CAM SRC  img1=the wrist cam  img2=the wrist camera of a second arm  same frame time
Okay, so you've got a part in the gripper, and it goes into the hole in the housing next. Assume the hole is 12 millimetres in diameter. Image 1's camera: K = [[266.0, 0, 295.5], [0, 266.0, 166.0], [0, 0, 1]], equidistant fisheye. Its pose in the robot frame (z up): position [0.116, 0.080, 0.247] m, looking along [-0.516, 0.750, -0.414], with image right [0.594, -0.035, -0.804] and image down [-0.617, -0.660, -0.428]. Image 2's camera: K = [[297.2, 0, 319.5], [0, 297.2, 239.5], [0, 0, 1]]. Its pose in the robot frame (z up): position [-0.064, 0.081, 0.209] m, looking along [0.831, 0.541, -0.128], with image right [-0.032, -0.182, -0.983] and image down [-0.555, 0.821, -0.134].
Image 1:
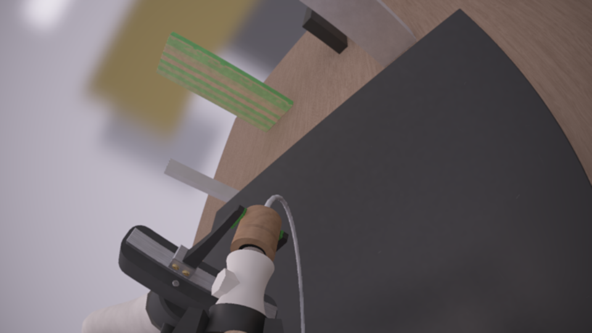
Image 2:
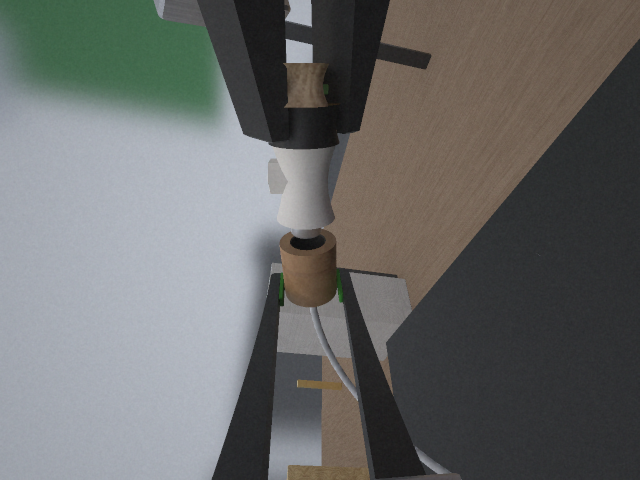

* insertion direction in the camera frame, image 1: [0.10, -0.51, 0.86]
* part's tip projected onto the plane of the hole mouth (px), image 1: [253, 250]
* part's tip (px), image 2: [306, 232]
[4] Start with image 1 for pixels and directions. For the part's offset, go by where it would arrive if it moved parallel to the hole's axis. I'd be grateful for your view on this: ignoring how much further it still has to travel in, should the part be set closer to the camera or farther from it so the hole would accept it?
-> farther
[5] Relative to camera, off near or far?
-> Near
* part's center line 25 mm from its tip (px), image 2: [304, 161]
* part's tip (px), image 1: [252, 254]
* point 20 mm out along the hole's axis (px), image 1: [241, 290]
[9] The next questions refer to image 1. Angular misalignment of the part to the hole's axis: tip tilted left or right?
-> left
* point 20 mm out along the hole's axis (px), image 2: [304, 187]
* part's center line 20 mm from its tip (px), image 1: [244, 293]
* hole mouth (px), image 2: [307, 240]
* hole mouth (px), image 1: [252, 253]
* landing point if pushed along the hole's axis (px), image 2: [306, 237]
